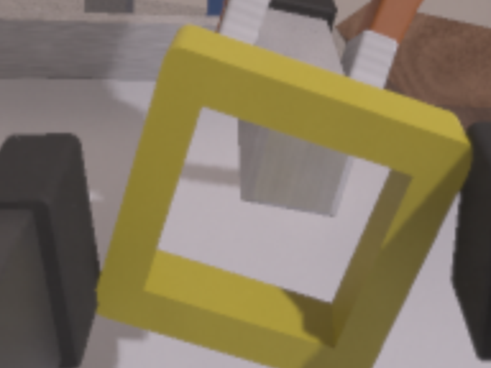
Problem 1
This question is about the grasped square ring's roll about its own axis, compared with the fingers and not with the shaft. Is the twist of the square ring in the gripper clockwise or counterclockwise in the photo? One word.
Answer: clockwise
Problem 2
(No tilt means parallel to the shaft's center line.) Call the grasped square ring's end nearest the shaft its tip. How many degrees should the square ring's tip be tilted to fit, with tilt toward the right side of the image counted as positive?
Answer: -4°
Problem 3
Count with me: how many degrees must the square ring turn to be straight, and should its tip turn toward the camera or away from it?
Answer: 6 degrees, toward the camera.
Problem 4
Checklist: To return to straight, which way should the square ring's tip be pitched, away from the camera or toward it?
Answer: The tip should be pitched 6° toward the camera.
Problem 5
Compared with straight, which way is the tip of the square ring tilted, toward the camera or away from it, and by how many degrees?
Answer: Away from the camera, 6°
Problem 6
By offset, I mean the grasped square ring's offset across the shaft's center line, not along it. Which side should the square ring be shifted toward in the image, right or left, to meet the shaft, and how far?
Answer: Right, 4.3 mm
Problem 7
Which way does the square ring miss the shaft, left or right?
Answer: left
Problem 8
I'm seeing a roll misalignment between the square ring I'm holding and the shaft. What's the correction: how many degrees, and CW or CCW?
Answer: 6° CCW
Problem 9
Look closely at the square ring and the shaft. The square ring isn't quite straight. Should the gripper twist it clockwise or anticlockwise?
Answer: anticlockwise
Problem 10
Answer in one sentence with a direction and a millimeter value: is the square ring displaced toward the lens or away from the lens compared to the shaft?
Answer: It is displaced 3.4 mm toward the lens.
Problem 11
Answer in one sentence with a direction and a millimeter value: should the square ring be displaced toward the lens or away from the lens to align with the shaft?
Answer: It should be displaced 3.4 mm away from the lens.
